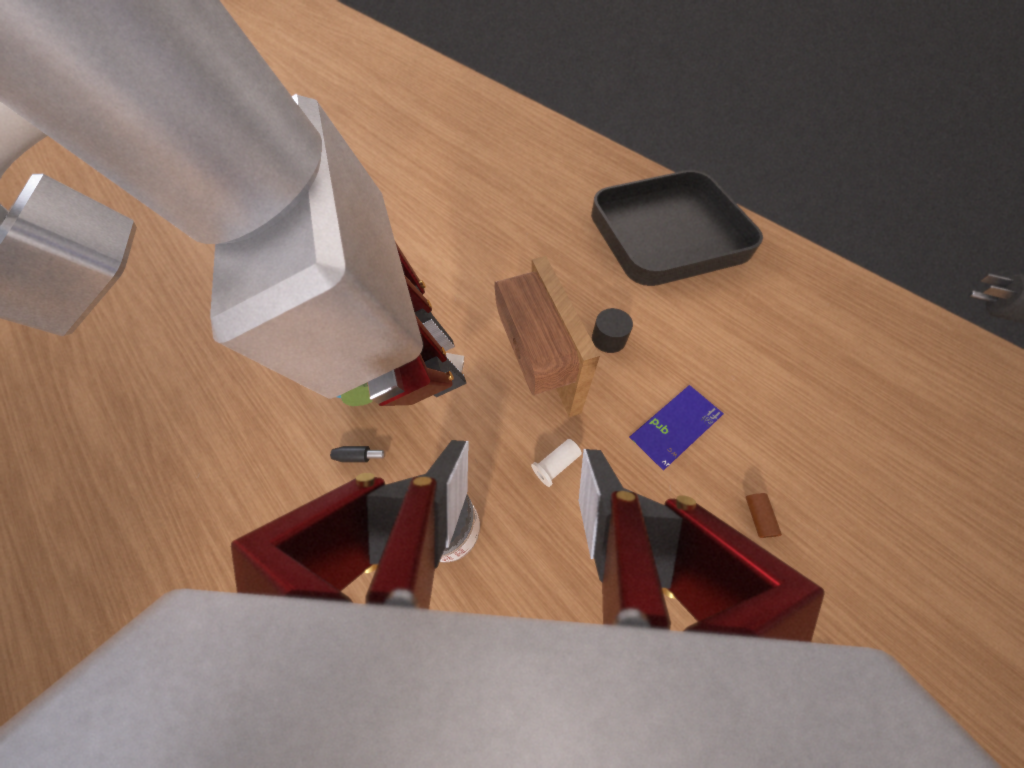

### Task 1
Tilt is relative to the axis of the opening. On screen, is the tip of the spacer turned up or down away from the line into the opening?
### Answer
down
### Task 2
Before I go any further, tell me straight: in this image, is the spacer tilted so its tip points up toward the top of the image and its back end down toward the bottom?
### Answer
No
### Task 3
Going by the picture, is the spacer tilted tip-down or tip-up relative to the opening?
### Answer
tip-down
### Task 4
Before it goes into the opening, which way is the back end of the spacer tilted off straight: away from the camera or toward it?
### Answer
The back end is tilted 5° away from the camera.
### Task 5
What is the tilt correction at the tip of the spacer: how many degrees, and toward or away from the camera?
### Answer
5° away from the camera
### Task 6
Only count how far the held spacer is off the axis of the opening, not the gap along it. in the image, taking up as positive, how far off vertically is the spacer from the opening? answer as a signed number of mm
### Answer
-1.1 mm
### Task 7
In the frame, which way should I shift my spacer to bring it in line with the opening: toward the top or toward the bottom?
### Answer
top
